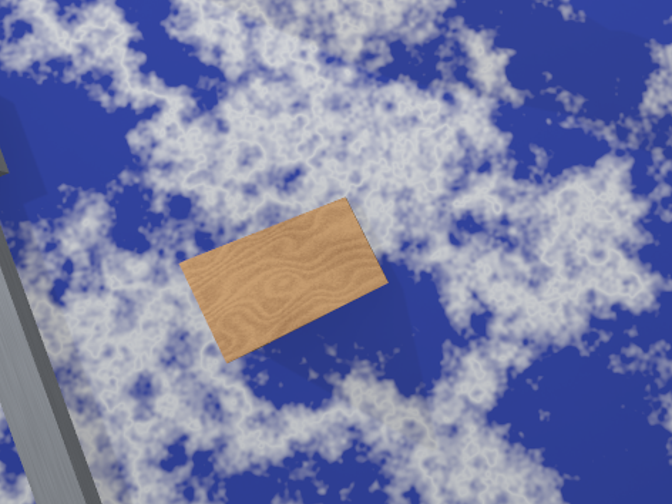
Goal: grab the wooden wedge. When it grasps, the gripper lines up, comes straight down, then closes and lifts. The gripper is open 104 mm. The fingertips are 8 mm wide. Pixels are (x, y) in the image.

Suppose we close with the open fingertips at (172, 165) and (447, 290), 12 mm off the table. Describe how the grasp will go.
It slips out of the fingers as they lift.
